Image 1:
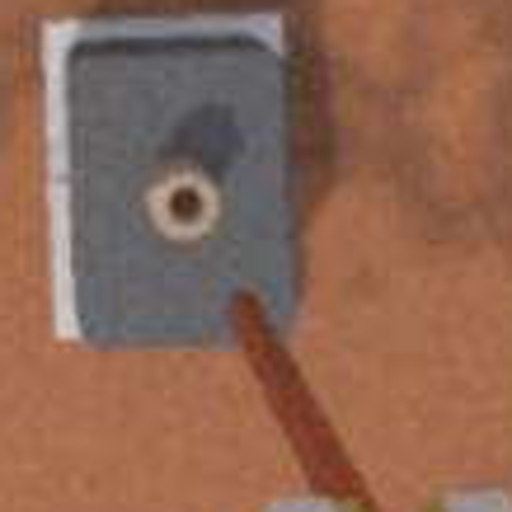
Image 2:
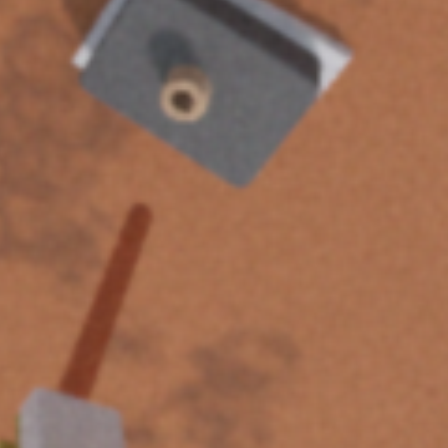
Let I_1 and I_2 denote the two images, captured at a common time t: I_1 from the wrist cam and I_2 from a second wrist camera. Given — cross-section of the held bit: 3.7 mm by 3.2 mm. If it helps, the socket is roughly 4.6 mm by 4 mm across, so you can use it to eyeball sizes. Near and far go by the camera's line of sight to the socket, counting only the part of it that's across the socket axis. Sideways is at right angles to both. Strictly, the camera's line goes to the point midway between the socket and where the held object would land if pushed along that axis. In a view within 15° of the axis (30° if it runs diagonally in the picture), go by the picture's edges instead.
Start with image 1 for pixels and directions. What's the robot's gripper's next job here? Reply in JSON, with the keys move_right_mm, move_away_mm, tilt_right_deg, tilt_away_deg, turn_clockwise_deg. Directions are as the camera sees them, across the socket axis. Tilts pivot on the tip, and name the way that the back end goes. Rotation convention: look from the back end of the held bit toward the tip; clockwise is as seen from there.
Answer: {"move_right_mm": -0.1, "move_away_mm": 0.1, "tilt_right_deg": 0, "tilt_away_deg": 0, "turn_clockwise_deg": 0}
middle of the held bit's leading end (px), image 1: (242, 309)
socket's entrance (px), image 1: (186, 204)
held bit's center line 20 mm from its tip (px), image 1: (298, 412)
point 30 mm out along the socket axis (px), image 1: (239, 305)
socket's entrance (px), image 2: (182, 101)
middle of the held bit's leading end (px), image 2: (141, 212)
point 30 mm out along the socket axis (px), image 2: (144, 207)
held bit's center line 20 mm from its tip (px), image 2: (104, 310)
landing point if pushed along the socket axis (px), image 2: (181, 100)
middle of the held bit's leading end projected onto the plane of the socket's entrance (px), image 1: (186, 203)
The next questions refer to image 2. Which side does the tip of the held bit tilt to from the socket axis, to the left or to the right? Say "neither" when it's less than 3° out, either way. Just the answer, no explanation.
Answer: neither
